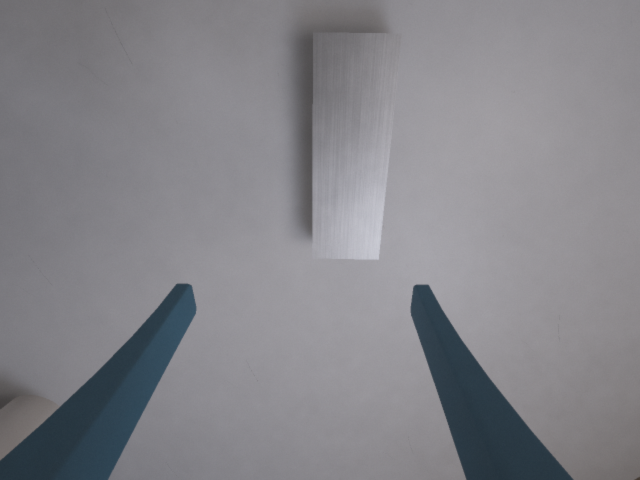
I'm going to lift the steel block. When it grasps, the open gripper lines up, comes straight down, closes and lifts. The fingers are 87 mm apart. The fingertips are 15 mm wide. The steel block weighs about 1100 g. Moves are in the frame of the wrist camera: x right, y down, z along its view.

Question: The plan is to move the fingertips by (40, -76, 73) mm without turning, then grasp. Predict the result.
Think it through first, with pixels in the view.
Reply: Open fingertips: (302, 155) and (443, 154)
Their height above the table: 10 mm
Way in: clear.
The fingers overlap it by 16 mm from their tips.
Width at the pads: 43 mm
Once gripped, the pads press on it head-on.
Weight: about 1100 g
Center of mass: (349, 157), 1 mm horizontally from the middle of where it's gripped
The pads can hold that.
Answer: It's held firmly, and lifts cleanly.

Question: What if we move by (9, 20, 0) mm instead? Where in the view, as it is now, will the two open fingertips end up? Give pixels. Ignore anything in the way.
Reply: (215, 347) and (433, 349)

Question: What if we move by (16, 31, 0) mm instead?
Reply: (234, 373) and (452, 375)
